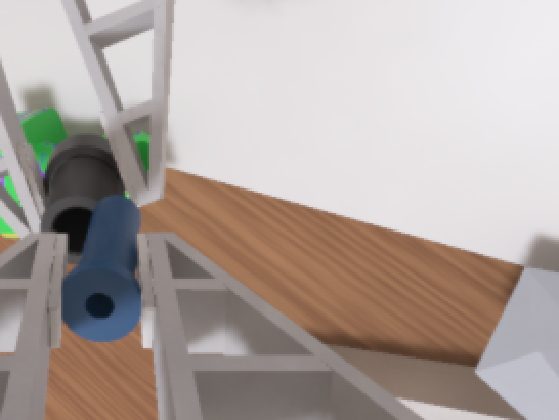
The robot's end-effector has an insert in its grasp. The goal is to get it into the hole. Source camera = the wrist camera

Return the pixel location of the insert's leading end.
[117, 217]
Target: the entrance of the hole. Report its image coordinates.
[78, 231]
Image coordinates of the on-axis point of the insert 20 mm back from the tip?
[102, 290]
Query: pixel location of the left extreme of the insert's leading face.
[93, 214]
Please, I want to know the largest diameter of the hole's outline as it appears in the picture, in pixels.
51 px
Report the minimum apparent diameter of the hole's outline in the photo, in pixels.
45 px
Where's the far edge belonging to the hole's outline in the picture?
[75, 253]
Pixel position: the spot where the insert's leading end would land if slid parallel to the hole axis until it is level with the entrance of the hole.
[117, 215]
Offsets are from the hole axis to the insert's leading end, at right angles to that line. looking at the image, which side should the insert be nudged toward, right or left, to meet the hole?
left
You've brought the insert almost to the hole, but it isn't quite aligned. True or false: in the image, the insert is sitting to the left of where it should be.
False
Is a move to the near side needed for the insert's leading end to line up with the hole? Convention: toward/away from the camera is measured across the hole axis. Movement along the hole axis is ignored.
no
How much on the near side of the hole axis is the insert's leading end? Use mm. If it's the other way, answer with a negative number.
3.1
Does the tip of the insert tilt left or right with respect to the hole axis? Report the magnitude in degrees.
right, 3.8°
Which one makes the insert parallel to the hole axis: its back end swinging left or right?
right
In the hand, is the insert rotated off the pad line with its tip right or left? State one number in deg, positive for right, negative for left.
6.0
